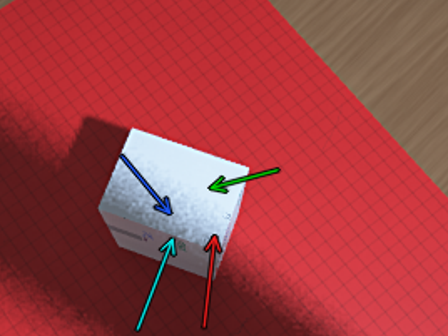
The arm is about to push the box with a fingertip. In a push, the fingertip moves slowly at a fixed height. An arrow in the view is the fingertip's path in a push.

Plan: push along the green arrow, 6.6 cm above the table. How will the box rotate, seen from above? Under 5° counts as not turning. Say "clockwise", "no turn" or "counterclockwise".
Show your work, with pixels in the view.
The push goes from [277, 170] to [211, 187].
In the view, it goes mostly left.
The center of mass is at [176, 211]. Projected to the push's height, it's at [175, 197].
The push's line passes through the center of mass.
Pushing left, through the center of mass, slides it with almost no turn.
Answer: no turn
